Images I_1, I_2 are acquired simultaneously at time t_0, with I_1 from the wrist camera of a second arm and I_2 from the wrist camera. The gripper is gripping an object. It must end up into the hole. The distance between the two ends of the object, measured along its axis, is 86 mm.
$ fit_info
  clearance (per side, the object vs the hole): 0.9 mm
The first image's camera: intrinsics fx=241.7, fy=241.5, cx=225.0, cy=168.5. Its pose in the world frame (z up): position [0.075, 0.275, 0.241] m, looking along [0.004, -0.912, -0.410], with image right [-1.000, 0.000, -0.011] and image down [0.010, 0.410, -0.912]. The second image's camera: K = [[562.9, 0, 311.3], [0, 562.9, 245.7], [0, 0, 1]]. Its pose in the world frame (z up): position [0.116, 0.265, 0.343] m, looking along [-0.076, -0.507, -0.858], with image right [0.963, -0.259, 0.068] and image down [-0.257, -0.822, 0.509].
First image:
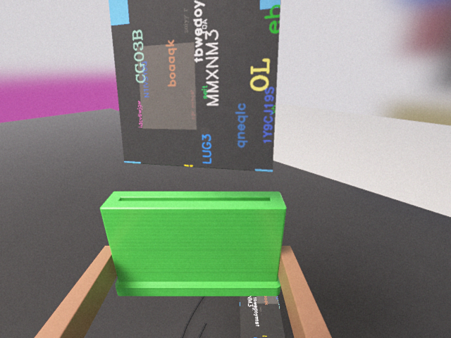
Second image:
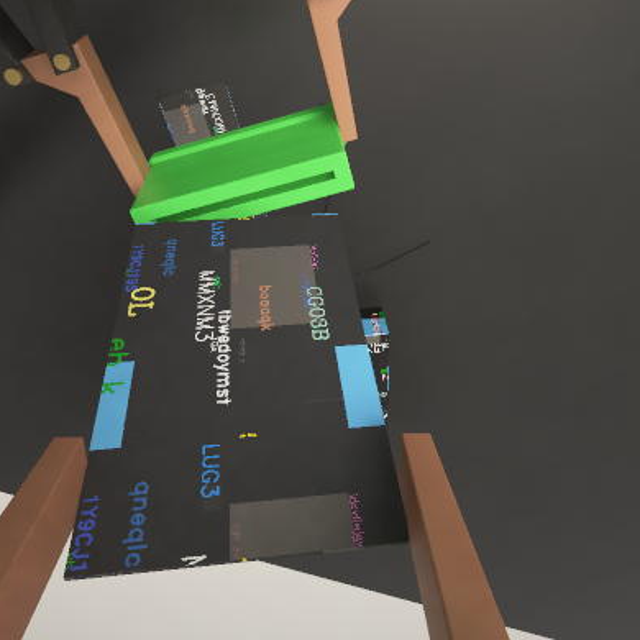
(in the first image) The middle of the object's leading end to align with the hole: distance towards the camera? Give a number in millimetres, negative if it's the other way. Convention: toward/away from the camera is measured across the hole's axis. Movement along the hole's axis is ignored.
-0.8

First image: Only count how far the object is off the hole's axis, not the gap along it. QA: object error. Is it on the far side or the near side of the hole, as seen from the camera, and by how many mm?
Near side, 0.8 mm

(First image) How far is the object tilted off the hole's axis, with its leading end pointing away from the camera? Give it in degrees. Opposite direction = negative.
-10.9

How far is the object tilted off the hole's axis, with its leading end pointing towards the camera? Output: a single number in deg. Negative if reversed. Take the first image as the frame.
10.9

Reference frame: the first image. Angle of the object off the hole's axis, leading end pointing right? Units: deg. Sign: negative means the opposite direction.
-1.6

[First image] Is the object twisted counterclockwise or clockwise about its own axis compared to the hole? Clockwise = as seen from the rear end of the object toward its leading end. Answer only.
clockwise

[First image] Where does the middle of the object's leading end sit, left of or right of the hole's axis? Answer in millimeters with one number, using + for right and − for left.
-0.1

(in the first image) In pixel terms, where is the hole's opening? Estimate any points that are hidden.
(194, 199)

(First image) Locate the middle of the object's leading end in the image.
(192, 166)

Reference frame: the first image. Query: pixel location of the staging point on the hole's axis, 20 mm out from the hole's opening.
(191, 147)

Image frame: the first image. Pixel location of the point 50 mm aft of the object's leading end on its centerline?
(187, 1)

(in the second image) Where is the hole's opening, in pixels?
(241, 200)

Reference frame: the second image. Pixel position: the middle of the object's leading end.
(238, 219)

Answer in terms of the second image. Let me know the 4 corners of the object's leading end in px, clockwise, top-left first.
(141, 222), (332, 212), (332, 215), (141, 225)

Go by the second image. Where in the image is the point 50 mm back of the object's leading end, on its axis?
(240, 371)

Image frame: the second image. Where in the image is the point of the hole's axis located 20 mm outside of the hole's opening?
(238, 233)

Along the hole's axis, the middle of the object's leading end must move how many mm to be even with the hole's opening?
13.3 mm

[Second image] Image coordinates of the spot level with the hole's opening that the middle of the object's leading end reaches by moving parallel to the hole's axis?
(240, 197)

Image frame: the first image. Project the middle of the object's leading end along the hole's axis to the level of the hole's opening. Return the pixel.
(194, 200)

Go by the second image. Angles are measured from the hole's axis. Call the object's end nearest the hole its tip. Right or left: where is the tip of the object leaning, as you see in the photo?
left
